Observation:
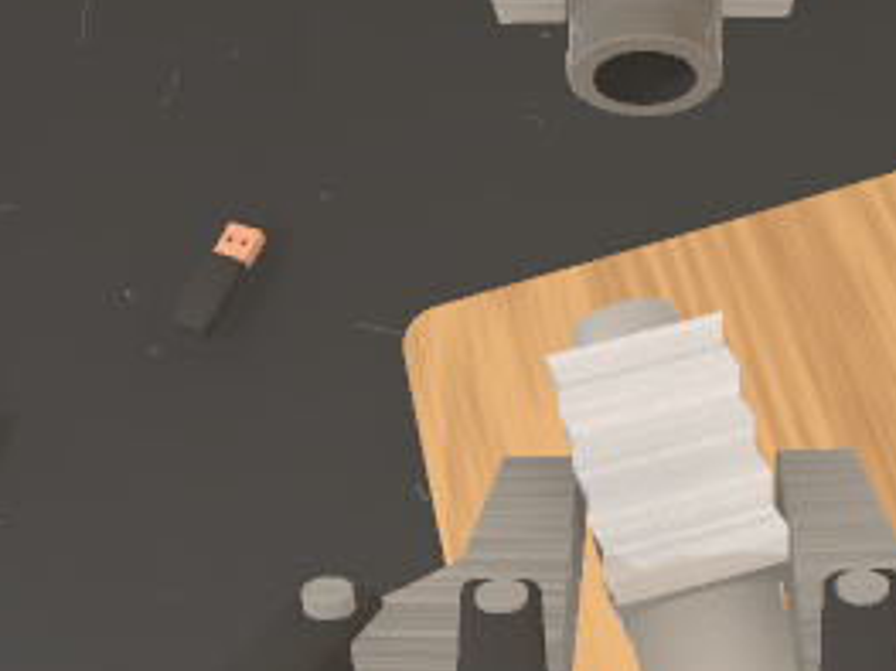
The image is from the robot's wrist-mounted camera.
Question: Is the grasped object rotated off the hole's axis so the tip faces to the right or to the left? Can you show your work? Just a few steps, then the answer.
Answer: Tip at (622, 321)
30 mm back along its center line: (697, 586)
If it were straight, that would be at (625, 596)
The difference has a component of 71.6 px to the right
At about 9.91 px/mm, that's 71.6 / 9.91 = 7.2 mm
Its tail end leans asin(7.2 / 30) = 14° that way, so its tip points to the left
Answer: Left
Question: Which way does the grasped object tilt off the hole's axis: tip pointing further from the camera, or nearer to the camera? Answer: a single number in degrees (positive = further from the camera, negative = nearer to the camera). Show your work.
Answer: If it were straight, the grasped object would be seen about 69° from end-on
It's seen about 69° from end-on
Its tail end leans 69 - 69 = 0°
Answer: 0
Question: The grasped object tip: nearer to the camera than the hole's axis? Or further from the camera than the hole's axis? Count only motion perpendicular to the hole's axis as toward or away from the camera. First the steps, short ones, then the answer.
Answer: Tip at (622, 321), hole at (644, 78)
Gap along the axis ≈ 28.8 mm
Pushed straight in, it lands at (621, 91)
Its miss has a component of 12.8 px further from the camera
Scale that way ≈ 4.41 px/mm
Offset = 12.8 / 4.41 = 2.9 mm
Answer: Further
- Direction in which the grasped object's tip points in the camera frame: [-0.26, -0.85, 0.45]
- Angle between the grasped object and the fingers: 48°
